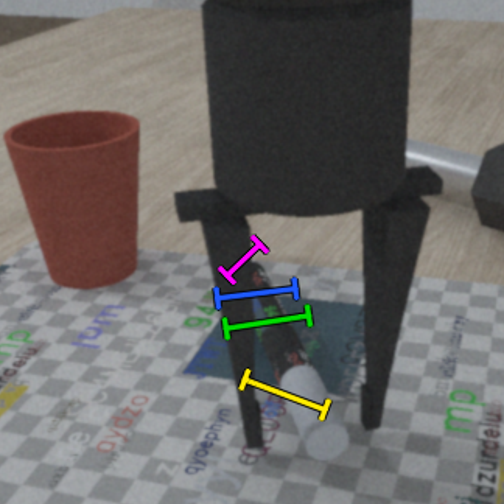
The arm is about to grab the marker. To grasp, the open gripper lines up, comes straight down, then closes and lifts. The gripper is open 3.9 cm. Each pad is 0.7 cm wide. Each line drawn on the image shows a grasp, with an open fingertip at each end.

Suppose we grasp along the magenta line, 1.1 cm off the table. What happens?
A finger catches its edge, and pushes it aside.
